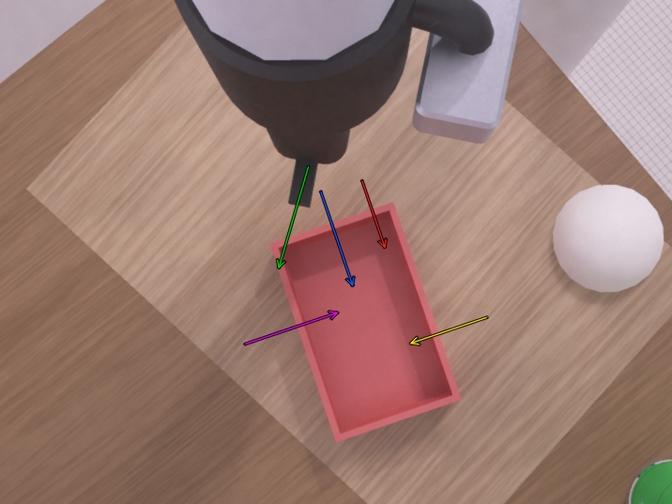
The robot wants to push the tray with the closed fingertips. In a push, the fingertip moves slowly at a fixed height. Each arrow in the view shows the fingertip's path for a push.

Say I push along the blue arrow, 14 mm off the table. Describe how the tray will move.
It slides along with almost no turn.
